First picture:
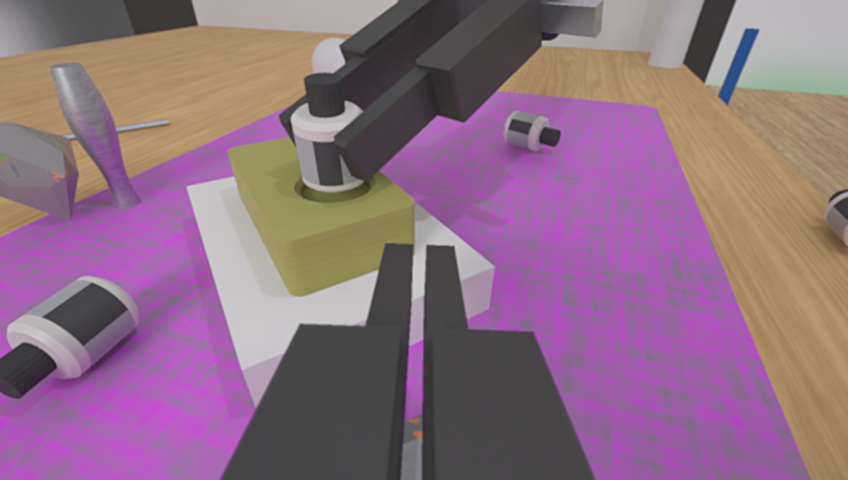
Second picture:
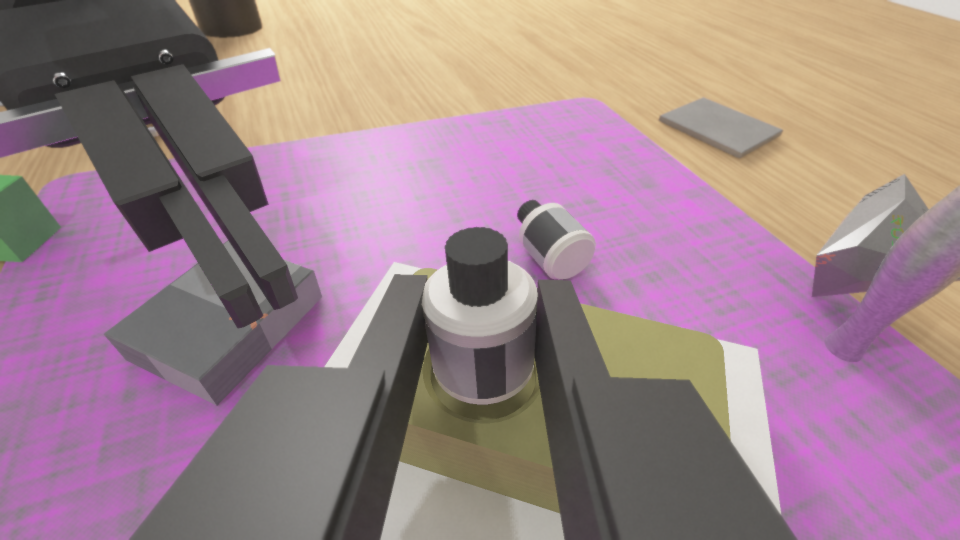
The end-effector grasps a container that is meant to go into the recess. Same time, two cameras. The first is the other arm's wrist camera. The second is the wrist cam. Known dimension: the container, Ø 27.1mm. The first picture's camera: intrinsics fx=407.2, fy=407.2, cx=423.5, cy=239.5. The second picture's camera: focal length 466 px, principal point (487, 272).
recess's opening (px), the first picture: (335, 183)
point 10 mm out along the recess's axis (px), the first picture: (332, 161)
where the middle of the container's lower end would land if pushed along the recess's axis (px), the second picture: (483, 370)
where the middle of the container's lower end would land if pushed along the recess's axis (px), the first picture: (337, 182)
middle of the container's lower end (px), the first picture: (336, 178)
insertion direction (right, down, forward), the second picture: [-0.03, 0.72, 0.70]
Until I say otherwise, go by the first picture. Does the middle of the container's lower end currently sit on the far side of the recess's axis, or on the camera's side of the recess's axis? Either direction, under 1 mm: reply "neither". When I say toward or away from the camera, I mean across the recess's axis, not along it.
neither
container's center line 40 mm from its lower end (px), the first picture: (323, 80)
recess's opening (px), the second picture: (483, 367)
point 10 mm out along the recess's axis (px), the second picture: (484, 345)
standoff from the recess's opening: 2.2 mm
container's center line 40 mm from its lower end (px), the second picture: (476, 248)
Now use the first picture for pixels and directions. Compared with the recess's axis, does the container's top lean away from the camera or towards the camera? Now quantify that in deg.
towards, 5.3 degrees
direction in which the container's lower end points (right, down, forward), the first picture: [-0.02, 0.77, 0.64]
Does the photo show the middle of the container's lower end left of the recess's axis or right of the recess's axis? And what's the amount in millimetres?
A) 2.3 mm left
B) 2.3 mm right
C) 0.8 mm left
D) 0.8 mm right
D
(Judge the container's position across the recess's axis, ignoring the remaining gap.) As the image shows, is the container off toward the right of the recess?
Yes
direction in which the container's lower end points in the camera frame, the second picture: [0.03, 0.76, 0.65]
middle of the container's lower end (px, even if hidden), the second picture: (483, 365)
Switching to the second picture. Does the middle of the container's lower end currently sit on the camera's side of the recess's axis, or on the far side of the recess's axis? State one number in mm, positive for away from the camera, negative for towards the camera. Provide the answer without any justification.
-1.0
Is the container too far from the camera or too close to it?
Too close to the camera, by 1.0 mm.
